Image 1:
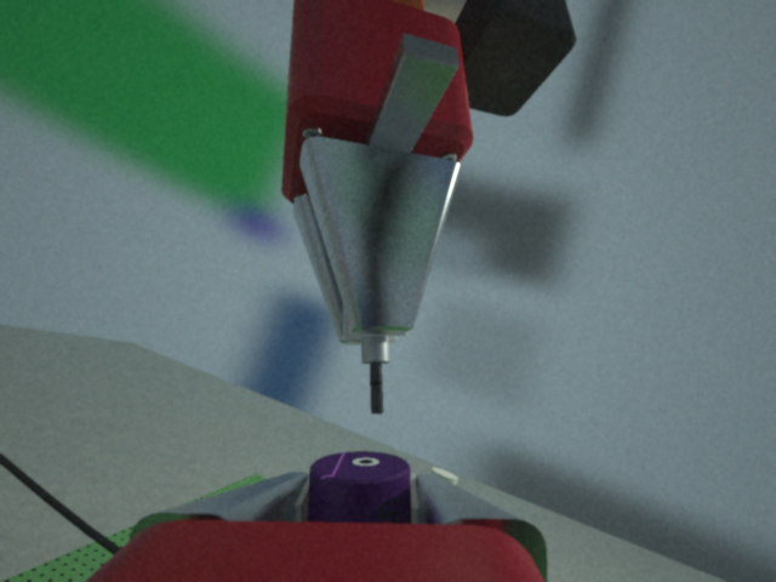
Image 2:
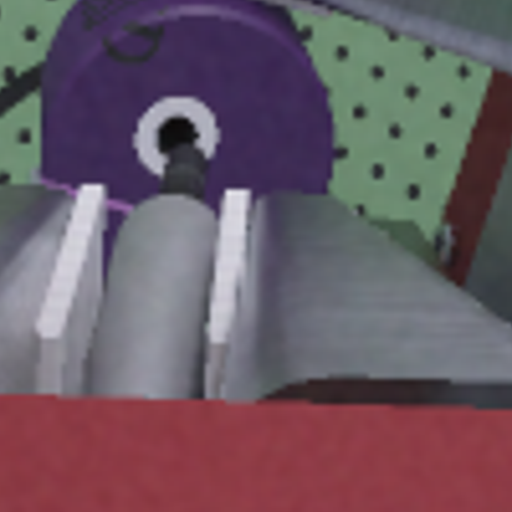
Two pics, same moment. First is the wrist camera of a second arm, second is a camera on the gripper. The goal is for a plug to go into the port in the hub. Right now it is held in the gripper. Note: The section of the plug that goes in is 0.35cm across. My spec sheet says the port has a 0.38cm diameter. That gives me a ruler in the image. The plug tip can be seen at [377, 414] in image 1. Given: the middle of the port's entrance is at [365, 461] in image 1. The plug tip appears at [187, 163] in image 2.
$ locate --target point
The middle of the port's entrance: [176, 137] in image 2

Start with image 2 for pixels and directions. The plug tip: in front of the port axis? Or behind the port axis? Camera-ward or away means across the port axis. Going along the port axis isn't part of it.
In front
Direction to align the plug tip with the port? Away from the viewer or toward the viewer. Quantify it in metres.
0.0030 m away
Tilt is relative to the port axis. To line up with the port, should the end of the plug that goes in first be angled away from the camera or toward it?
toward
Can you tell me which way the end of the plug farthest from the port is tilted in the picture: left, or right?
Left
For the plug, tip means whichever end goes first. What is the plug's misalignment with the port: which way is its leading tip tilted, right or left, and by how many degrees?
Right, 9 degrees
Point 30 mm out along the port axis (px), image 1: [367, 347]
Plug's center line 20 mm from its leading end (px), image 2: [163, 295]
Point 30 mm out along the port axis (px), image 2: [212, 324]
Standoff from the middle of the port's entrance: 0.0120 m
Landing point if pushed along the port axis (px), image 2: [175, 102]
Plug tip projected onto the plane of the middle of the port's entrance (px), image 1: [376, 460]
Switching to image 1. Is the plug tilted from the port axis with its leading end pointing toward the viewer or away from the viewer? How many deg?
9° toward
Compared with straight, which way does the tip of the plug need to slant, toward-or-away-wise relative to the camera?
Away from the camera
